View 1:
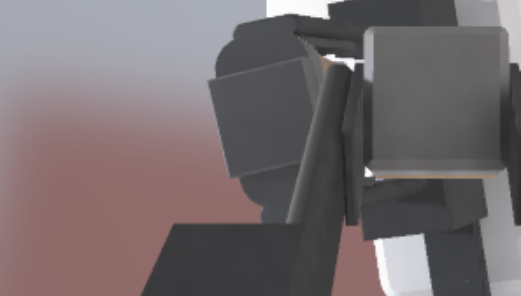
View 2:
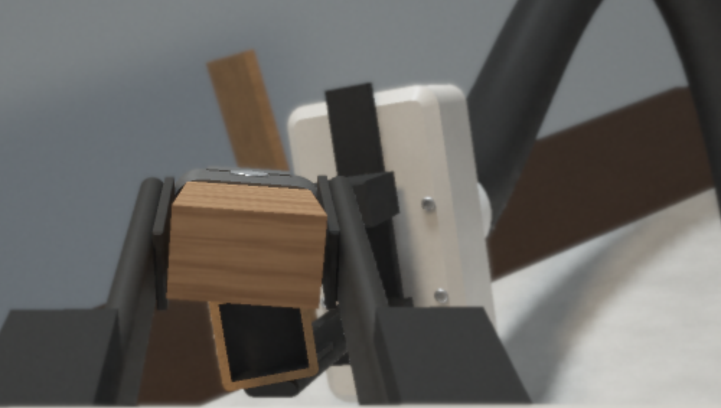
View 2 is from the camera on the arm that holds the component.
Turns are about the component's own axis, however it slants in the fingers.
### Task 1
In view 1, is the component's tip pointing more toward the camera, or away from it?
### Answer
toward
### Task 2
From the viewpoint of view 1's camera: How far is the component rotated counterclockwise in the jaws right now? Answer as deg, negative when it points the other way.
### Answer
4
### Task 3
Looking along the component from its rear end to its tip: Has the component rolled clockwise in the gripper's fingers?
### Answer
yes
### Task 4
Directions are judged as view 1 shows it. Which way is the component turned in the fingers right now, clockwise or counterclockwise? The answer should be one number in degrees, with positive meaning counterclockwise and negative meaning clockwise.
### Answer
4
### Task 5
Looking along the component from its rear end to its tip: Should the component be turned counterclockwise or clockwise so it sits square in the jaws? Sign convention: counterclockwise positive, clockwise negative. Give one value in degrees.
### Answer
4
